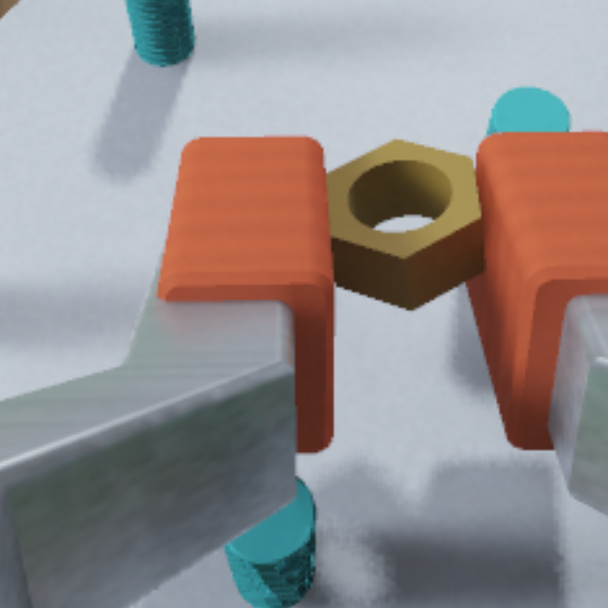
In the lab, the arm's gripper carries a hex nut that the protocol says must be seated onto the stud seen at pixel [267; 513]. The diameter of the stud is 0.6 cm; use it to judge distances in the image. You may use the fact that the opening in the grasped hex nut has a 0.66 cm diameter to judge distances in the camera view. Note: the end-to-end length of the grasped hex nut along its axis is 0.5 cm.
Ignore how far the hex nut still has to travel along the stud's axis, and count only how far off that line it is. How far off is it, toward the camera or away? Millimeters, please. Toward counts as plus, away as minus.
-18 mm
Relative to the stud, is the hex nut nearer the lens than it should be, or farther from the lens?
Farther
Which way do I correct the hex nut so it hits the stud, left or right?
left
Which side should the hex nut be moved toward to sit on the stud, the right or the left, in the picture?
left
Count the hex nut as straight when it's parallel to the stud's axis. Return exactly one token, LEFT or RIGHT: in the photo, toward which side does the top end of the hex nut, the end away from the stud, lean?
LEFT
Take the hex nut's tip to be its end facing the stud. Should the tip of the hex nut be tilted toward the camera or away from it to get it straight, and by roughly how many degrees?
Away from the camera, 15°
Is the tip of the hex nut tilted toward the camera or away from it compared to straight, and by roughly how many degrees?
Toward the camera, 15°
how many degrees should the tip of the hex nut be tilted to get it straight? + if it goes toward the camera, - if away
-15°
